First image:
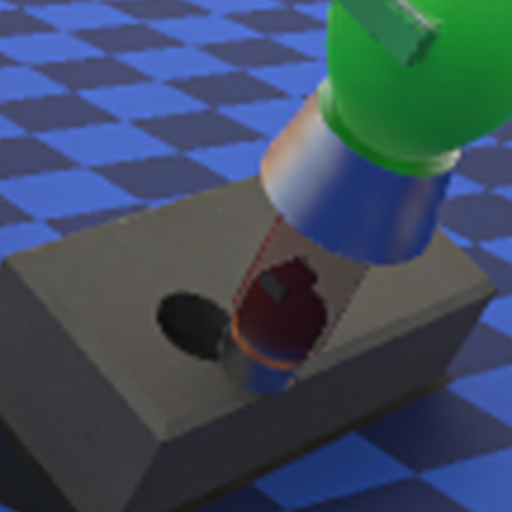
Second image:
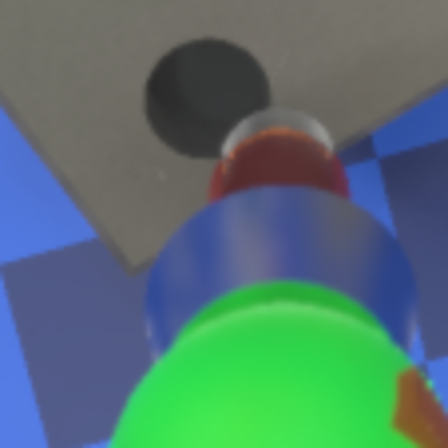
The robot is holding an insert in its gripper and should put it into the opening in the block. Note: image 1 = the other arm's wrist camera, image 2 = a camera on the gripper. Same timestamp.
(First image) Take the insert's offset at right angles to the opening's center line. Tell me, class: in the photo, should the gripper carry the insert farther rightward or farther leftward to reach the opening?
It should carry it farther leftward.
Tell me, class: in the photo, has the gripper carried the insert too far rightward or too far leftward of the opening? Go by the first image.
It has carried it too far rightward.
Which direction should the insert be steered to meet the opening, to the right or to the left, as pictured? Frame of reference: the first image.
It should be steered to the left.
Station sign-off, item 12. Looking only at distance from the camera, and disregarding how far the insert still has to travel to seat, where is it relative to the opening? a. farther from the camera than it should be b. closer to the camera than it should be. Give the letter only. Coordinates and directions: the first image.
b
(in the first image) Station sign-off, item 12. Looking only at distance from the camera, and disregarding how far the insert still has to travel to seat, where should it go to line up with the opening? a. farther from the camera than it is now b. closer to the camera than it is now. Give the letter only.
a
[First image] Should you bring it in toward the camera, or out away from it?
Out away from it
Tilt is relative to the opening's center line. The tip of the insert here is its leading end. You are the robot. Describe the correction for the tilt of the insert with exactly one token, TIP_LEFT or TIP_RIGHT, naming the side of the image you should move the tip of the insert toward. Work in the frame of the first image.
TIP_LEFT
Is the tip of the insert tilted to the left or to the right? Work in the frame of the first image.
The tip is tilted to the right.
